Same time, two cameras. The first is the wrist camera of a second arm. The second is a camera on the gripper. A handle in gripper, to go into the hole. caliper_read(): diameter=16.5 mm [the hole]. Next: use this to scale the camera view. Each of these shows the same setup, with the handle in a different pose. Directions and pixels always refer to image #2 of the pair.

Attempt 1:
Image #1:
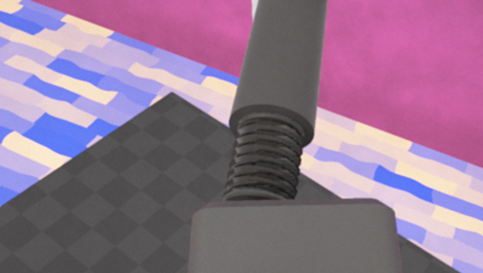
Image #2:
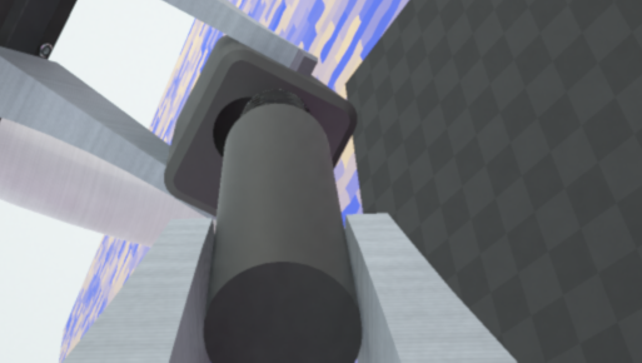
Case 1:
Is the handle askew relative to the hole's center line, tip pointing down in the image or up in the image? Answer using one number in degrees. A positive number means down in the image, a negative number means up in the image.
-7
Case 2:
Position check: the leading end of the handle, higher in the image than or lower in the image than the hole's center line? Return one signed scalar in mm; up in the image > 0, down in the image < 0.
+3.1
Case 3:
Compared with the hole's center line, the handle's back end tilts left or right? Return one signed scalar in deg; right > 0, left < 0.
-5
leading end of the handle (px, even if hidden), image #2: (276, 123)
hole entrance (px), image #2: (249, 133)

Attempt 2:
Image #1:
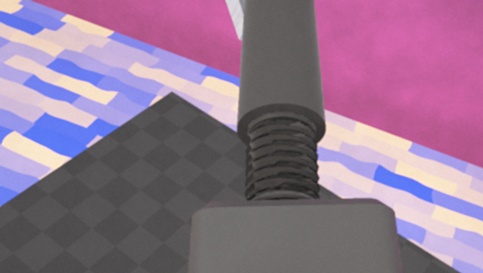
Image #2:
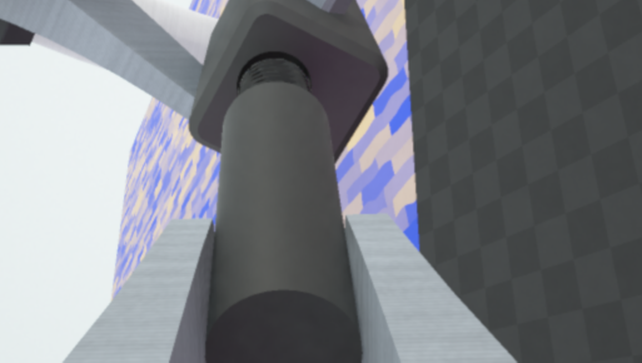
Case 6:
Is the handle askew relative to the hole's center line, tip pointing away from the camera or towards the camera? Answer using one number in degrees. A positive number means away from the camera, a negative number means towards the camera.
0
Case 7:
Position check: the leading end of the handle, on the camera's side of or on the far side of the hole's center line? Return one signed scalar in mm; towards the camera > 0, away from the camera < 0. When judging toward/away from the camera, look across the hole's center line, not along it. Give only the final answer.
-0.2
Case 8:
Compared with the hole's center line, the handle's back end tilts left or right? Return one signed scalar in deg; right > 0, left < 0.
0
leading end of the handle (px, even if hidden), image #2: (274, 91)
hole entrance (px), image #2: (274, 86)
